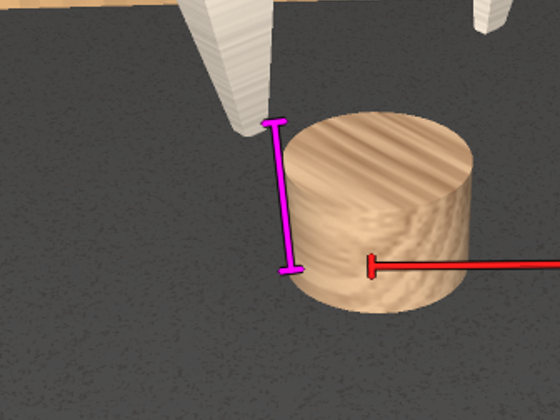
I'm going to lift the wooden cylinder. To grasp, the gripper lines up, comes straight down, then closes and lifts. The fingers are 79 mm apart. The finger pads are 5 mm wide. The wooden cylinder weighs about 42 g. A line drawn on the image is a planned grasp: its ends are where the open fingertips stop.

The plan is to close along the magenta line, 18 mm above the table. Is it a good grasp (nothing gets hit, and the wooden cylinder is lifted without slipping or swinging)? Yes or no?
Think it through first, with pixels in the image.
Open fingertips: (274, 122) and (291, 270)
Way in: clear.
The fingers overlap it by 15 mm from their tips.
They only catch its edge, so the first finger pushes it aside.
Answer: No
